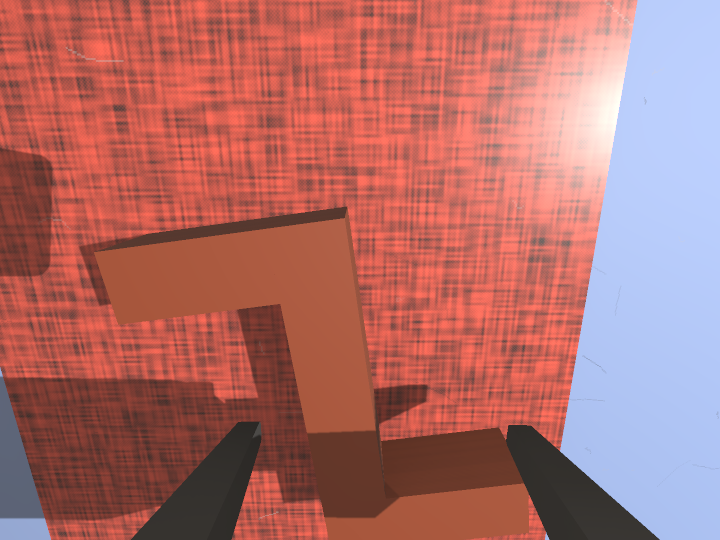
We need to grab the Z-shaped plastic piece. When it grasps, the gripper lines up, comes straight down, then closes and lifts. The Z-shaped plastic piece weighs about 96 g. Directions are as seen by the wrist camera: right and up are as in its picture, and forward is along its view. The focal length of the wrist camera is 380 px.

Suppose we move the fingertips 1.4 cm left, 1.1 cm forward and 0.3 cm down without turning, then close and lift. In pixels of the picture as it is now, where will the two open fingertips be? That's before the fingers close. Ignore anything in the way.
(227, 423) and (450, 426)

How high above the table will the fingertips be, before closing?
1.9 cm

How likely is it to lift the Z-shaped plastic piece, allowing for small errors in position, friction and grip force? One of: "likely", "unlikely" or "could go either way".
likely

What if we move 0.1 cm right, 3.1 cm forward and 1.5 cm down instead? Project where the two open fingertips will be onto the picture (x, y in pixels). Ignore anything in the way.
(284, 436) and (476, 438)

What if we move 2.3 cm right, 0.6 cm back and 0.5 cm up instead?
(339, 420) and (598, 423)
